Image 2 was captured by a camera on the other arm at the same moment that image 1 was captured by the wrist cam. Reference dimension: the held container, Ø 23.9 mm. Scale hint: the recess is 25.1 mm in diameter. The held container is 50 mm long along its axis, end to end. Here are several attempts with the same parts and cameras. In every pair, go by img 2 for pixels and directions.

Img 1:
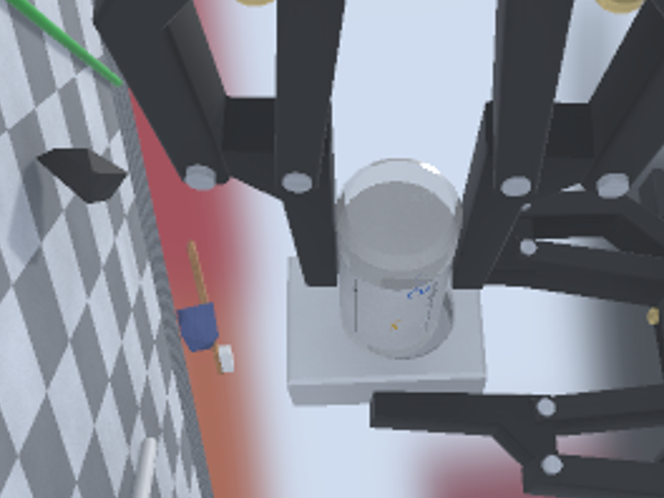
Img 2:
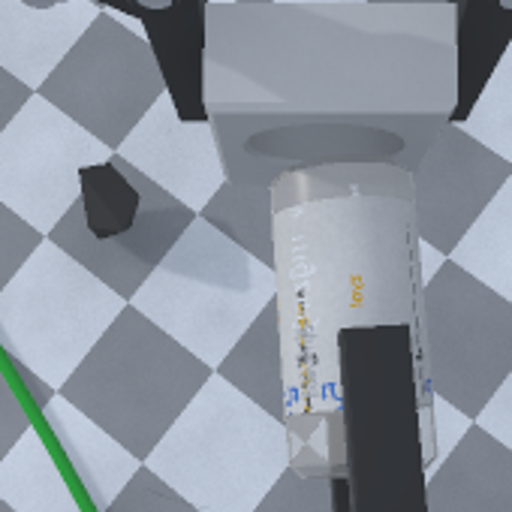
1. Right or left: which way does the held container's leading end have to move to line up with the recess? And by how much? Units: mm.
2.8 mm left
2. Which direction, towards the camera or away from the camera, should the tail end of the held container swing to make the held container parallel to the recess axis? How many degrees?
3° away
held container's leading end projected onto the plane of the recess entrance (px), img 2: (340, 152)

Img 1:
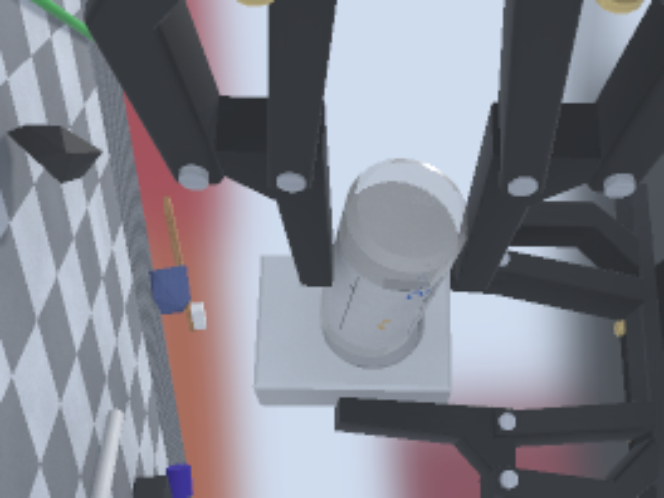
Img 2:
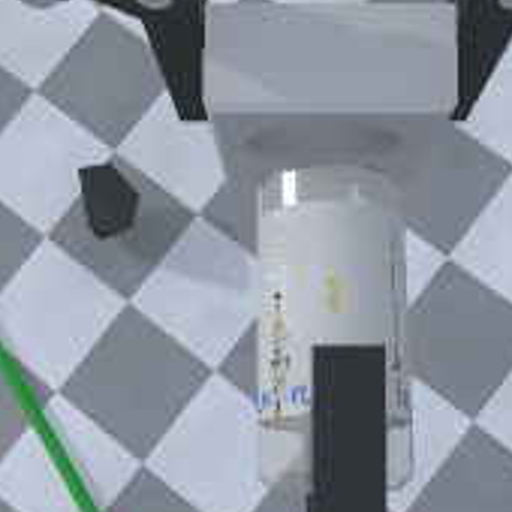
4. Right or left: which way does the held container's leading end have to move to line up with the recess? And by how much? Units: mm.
1.0 mm left
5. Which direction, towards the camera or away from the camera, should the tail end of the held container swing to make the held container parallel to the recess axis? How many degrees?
9° away
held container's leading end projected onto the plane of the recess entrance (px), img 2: (329, 149)

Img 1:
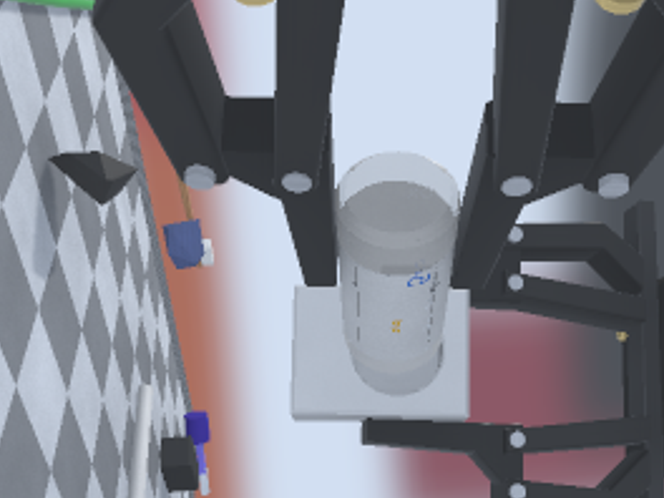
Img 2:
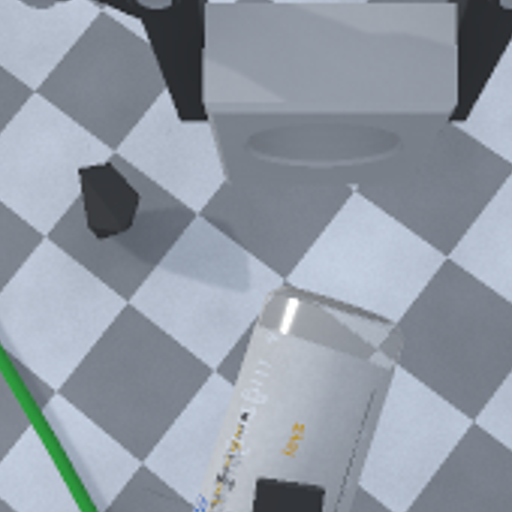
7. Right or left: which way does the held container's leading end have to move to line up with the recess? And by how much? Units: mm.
2.4 mm left
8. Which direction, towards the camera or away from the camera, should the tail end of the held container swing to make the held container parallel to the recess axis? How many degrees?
1° towards
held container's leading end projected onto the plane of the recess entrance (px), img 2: (337, 151)
